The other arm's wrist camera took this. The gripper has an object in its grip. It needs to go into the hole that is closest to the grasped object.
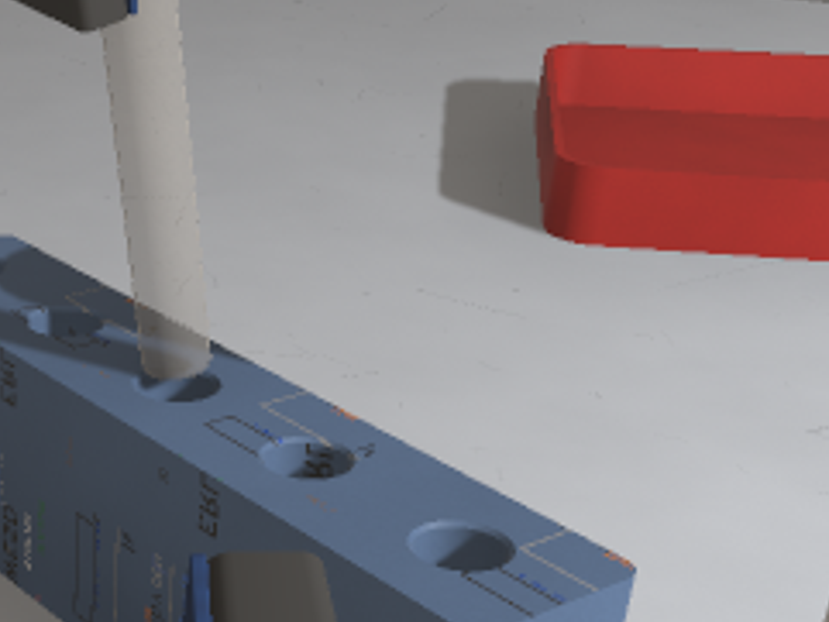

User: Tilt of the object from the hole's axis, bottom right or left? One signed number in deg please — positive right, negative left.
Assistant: 8
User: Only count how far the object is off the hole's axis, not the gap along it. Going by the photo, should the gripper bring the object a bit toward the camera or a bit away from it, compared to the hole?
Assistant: A bit toward the camera, 5.5 mm.
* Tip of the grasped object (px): (177, 365)
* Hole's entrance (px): (176, 383)
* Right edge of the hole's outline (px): (217, 385)
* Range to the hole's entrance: 29.8 cm
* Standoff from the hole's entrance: 0.0009 m
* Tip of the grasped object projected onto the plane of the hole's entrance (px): (176, 370)
